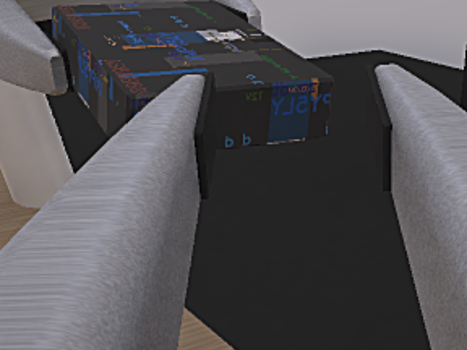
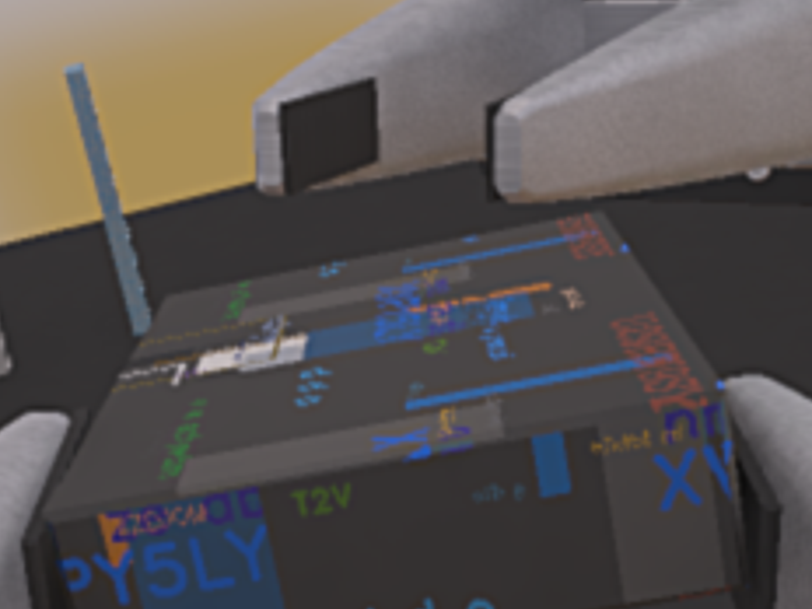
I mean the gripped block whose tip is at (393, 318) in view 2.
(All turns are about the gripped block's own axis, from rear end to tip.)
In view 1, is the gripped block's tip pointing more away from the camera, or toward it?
toward

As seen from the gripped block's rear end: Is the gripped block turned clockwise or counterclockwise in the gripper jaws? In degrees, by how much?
8.1 degrees counterclockwise
